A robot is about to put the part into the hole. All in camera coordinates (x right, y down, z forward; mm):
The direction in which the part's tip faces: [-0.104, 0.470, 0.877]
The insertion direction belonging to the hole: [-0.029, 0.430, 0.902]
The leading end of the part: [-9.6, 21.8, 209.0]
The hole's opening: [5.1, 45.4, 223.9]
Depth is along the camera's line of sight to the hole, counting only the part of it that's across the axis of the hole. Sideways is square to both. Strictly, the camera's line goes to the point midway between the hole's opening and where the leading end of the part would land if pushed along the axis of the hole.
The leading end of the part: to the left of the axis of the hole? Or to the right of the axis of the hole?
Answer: Left
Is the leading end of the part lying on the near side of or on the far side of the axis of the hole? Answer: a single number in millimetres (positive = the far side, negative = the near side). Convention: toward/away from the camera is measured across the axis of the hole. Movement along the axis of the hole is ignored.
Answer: 13.9
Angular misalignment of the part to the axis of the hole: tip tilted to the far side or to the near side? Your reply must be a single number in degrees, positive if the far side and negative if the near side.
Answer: -3
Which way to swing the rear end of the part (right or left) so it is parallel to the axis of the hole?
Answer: Left
